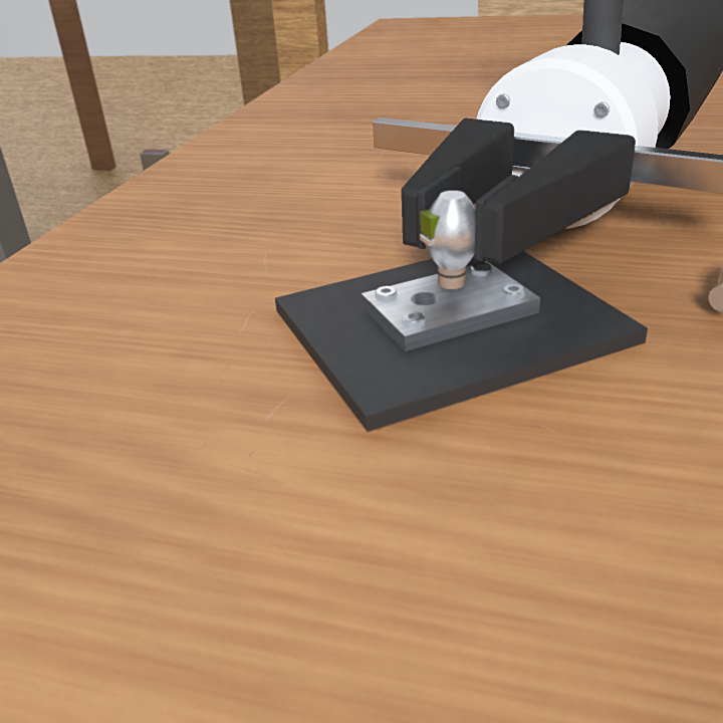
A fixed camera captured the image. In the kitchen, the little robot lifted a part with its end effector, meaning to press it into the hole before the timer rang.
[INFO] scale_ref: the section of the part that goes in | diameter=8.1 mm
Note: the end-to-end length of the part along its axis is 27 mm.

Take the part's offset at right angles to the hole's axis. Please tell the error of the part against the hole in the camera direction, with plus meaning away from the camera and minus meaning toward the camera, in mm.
+0.9 mm
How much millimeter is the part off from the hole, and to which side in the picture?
7.9 mm to the right
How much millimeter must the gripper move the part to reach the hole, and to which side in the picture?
7.9 mm to the left
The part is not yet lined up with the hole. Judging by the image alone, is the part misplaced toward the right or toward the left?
Toward the right
